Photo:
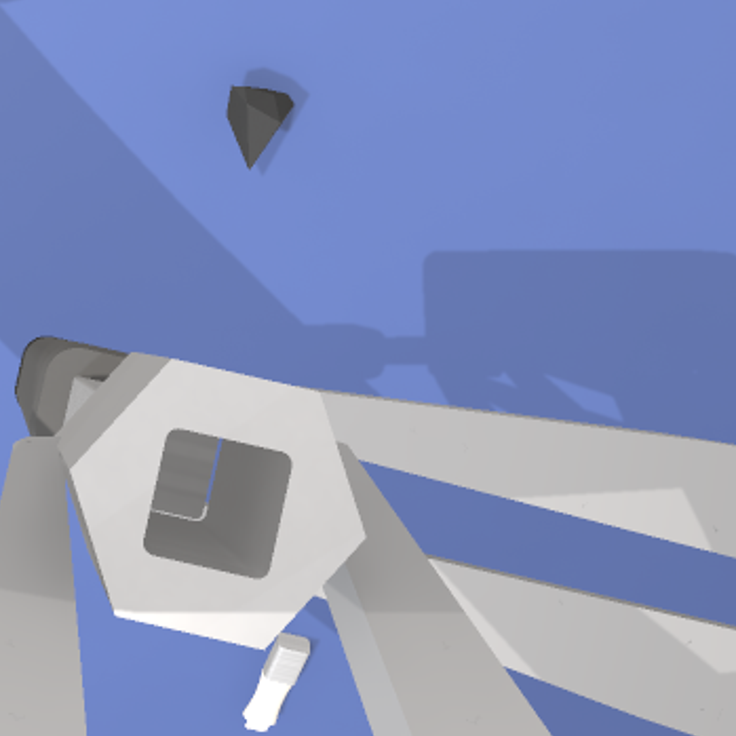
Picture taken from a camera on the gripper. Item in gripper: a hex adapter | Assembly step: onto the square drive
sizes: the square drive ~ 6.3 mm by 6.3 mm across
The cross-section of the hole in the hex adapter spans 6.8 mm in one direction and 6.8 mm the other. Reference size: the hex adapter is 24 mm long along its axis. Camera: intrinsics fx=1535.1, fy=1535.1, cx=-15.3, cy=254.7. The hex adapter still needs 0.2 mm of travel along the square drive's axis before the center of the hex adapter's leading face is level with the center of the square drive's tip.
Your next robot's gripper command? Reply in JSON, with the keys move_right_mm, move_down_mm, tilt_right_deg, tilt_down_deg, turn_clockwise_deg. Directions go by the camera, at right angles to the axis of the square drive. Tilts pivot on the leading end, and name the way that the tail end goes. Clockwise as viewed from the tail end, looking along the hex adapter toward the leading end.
{"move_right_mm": 0.0, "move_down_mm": 0.1, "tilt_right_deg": 0, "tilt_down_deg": 0, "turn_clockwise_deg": 0}
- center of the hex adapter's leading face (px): (166, 463)
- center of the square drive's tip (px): (165, 464)
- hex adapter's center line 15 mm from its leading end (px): (195, 485)
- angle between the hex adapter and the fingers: 24°
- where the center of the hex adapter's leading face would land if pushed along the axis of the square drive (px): (166, 462)
